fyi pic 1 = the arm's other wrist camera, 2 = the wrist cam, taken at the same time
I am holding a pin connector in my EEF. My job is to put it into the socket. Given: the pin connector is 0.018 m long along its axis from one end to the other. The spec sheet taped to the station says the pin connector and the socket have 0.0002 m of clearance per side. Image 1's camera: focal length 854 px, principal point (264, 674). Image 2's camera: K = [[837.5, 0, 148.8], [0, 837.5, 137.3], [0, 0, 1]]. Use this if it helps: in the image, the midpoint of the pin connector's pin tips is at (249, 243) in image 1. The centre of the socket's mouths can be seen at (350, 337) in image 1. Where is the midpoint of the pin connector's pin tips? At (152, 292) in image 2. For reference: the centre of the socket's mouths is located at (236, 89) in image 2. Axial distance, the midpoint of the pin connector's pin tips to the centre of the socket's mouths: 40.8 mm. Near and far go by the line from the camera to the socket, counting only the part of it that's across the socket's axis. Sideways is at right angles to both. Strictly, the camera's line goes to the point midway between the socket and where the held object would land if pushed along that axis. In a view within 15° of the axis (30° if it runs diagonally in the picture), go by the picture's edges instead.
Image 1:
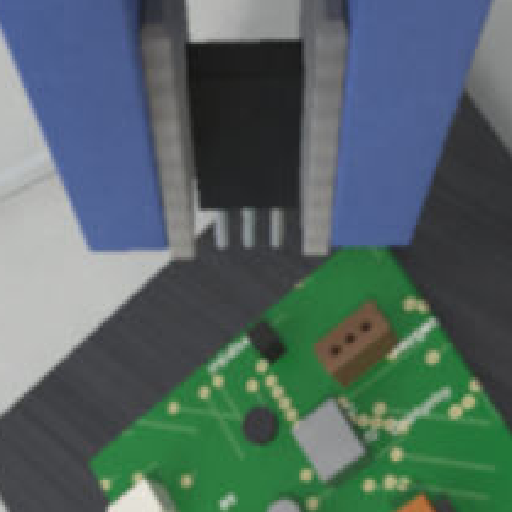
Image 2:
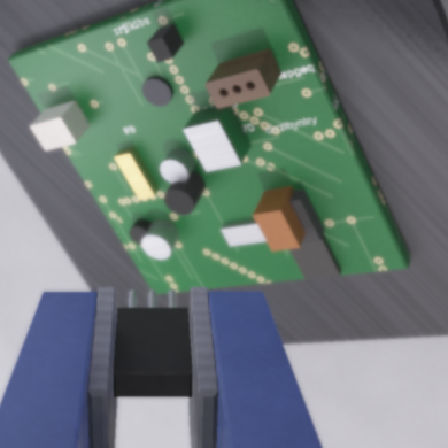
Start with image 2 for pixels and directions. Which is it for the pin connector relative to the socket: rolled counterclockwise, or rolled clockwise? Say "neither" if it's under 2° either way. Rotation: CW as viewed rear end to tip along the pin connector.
Clockwise
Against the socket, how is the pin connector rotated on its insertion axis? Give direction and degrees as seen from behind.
Clockwise 27°
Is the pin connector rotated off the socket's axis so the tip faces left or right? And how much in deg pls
Left, 15°
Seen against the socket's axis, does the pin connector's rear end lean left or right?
Right
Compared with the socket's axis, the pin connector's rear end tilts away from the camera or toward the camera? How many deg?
Toward, 23°
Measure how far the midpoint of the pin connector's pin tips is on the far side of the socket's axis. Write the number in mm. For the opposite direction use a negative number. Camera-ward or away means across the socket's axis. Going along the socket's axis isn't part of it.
4.2
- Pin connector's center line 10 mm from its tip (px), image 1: (247, 153)
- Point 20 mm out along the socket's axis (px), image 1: (299, 279)
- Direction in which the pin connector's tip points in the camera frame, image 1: [0.00, 0.25, 0.97]
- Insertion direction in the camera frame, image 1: [0.39, -0.02, 0.92]
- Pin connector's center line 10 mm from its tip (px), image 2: (152, 339)
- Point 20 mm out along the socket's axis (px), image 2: (192, 161)
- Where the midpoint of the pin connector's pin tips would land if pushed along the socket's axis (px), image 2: (250, 120)
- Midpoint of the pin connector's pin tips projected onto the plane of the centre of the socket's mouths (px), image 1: (369, 374)
